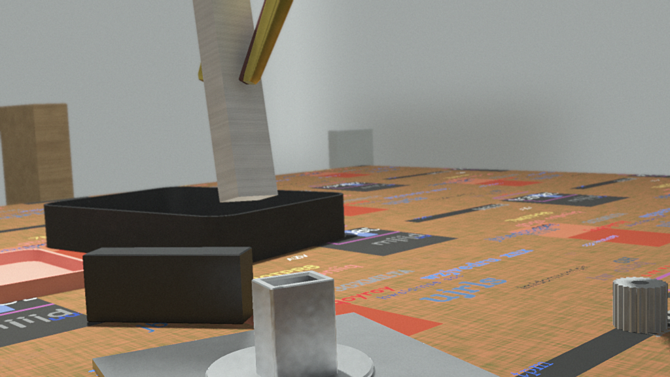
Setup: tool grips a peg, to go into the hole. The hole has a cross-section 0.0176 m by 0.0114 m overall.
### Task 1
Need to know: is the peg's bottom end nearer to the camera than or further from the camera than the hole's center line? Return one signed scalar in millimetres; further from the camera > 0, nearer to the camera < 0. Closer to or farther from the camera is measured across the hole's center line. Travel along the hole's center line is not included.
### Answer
-6.0
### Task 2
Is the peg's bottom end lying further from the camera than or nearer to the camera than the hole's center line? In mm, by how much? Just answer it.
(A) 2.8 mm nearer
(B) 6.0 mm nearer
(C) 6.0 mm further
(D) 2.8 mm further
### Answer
B
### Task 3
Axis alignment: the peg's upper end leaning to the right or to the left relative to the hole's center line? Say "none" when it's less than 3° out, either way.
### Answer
left
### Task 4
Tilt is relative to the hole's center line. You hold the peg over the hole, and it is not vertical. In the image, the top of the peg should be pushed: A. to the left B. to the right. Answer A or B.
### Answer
B
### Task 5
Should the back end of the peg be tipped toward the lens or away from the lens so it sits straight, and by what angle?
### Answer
Toward the lens, 12°
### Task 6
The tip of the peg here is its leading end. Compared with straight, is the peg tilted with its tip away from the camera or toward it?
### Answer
It's tilted with its tip toward the camera.
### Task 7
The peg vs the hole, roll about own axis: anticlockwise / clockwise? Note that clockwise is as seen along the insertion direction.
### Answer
anticlockwise
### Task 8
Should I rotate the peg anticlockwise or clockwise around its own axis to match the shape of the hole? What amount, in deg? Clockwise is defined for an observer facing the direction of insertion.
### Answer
18° clockwise
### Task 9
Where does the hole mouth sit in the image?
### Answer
(292,278)
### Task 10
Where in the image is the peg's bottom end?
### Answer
(249,198)
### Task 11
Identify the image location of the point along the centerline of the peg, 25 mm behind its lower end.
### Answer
(239,125)
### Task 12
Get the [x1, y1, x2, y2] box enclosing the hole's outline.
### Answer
[262, 272, 322, 285]
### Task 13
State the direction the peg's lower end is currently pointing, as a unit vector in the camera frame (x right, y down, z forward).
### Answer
[0.15, 0.98, -0.10]
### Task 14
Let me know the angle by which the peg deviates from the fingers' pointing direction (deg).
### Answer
25
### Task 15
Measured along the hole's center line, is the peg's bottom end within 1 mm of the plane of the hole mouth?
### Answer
no
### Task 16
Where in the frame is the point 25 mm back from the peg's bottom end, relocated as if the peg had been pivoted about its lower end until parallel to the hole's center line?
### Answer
(245,123)
